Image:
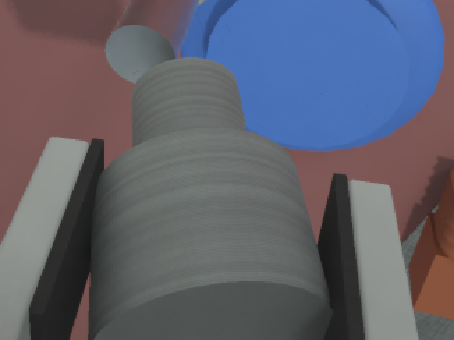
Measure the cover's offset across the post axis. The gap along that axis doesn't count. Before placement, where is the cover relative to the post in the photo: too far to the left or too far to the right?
It's too far to the right.
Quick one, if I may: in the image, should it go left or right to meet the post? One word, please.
left
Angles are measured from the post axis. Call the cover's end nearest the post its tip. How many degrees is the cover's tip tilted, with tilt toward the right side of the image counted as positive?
-20°
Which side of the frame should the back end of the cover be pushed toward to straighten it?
Left
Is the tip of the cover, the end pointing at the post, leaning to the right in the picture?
No
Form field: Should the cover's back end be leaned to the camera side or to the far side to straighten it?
The back end should be leaned 4° to the camera side.
